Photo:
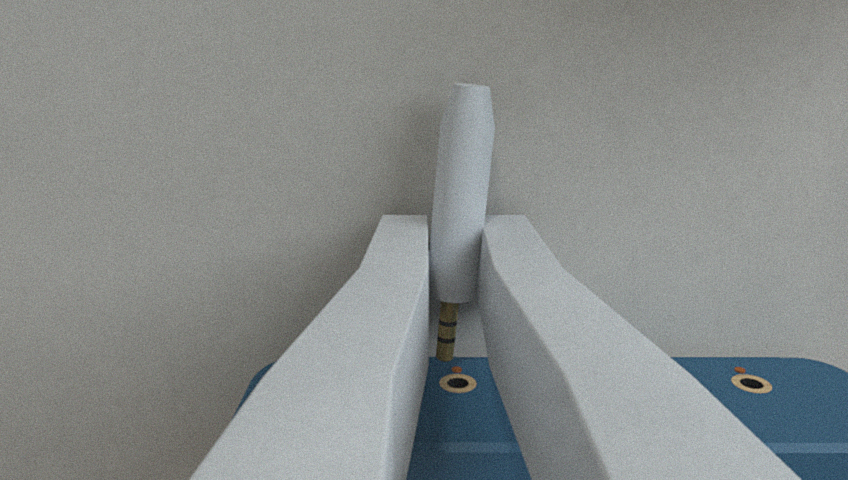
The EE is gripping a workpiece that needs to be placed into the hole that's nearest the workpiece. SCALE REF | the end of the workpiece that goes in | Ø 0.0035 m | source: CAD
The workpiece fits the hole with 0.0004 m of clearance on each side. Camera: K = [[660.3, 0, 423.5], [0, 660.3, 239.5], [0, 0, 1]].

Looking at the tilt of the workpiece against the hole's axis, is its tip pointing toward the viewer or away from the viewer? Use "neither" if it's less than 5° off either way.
neither

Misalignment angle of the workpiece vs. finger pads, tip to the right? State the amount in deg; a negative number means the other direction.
-5

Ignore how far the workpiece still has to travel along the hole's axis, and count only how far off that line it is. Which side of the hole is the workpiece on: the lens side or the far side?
the far side

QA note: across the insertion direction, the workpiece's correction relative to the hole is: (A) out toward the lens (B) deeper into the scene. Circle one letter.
A

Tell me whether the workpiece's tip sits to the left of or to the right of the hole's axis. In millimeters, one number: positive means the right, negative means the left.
-2.7

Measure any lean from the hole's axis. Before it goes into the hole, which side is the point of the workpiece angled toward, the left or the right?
It's angled toward the left.

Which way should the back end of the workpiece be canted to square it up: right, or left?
It should be canted left.

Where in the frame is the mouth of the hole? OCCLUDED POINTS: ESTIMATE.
(457, 383)

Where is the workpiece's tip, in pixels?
(444, 359)

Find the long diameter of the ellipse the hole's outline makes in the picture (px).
22 px

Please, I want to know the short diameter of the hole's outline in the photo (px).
11 px

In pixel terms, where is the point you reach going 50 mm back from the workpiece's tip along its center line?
(470, 102)

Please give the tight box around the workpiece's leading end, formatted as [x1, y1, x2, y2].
[438, 356, 450, 361]

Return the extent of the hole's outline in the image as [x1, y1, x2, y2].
[446, 377, 468, 388]

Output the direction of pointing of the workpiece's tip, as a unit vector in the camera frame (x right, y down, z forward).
[-0.08, 0.95, 0.29]

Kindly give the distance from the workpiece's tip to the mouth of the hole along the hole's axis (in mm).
2.7 mm

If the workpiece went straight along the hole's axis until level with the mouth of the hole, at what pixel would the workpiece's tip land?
(444, 371)

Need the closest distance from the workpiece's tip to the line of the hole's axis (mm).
5.2 mm
